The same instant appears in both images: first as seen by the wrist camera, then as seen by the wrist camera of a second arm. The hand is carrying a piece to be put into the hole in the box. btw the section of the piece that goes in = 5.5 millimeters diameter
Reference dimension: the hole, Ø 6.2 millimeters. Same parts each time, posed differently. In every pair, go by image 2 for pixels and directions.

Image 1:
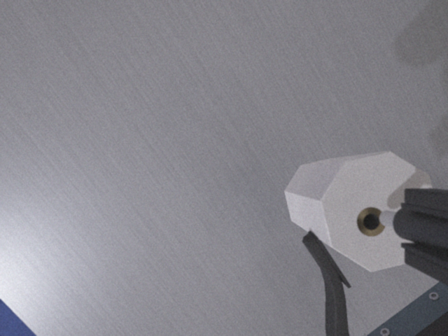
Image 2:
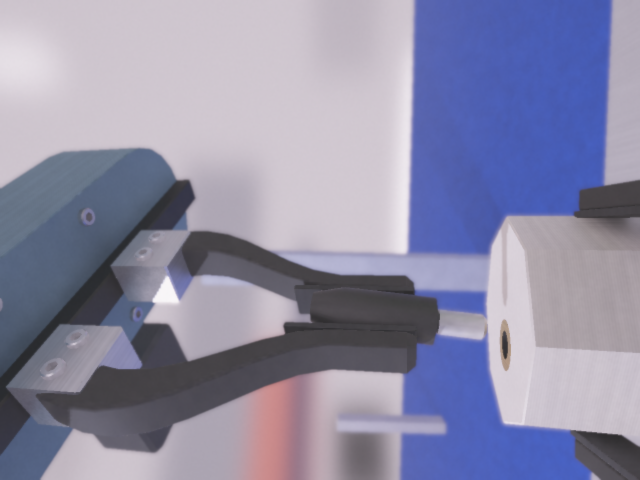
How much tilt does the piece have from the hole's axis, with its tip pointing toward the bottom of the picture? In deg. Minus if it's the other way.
4

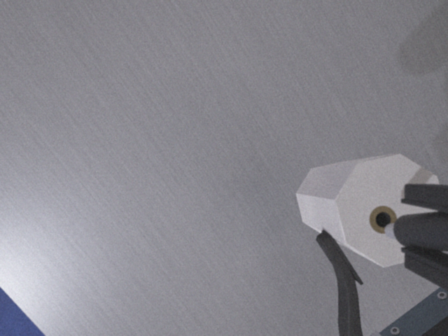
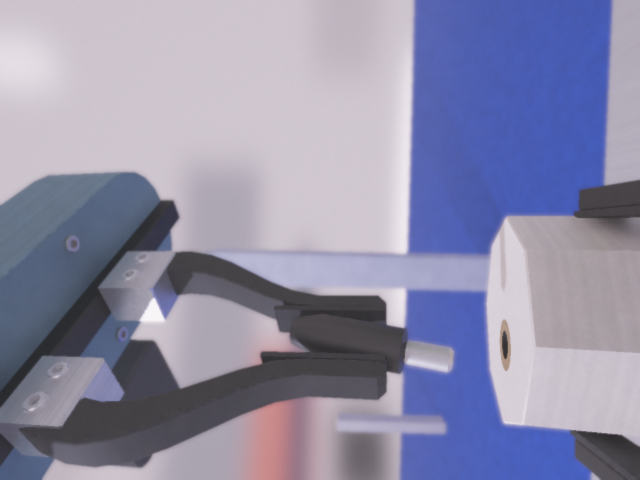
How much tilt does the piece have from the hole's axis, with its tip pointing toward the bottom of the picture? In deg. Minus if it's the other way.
7

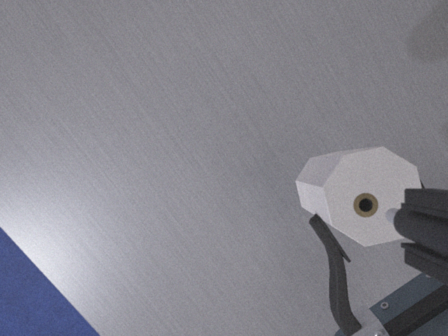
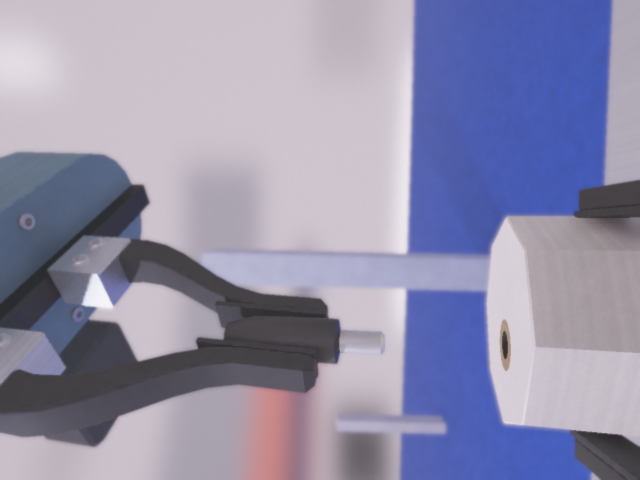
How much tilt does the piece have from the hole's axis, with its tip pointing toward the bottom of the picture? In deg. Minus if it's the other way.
-1
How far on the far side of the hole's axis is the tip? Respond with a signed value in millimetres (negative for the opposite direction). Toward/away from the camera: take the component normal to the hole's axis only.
1
